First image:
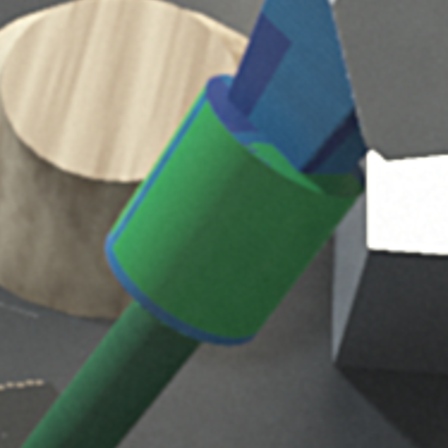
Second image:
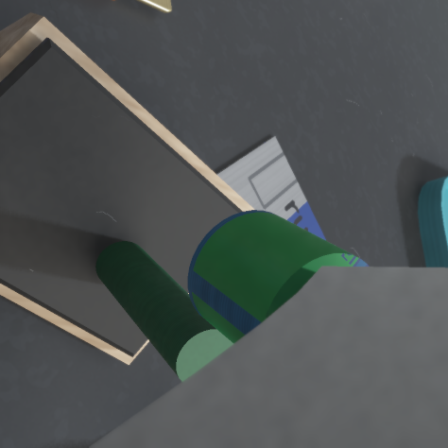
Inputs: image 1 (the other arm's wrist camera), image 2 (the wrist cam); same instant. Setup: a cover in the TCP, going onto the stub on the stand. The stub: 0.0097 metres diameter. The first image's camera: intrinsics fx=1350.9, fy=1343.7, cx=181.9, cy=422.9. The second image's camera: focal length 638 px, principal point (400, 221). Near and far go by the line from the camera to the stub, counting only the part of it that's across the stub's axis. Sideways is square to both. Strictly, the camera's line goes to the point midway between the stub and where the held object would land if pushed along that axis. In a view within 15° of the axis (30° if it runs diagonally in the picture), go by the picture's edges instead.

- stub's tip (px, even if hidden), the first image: (222, 251)
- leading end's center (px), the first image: (182, 285)
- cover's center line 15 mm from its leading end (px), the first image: (259, 175)
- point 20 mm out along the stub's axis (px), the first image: (327, 118)
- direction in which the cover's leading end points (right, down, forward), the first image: [-0.50, 0.68, 0.54]
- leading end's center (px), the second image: (245, 268)
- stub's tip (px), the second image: (207, 358)
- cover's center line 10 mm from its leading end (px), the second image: (281, 293)
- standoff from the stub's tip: 0.0010 m
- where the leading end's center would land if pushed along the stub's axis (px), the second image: (242, 266)
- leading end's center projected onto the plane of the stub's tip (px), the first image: (177, 292)
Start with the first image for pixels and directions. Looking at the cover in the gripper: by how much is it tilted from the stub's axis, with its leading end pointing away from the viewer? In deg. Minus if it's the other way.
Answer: 1
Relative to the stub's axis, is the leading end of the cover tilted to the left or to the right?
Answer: right
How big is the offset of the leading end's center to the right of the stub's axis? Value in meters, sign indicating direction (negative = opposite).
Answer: -0.0012
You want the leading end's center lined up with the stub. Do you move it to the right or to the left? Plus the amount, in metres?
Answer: 0.0012 m right
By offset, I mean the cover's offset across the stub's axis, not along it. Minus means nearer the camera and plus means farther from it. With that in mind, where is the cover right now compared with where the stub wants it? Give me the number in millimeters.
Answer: -15.2 mm
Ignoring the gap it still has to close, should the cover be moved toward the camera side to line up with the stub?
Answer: No
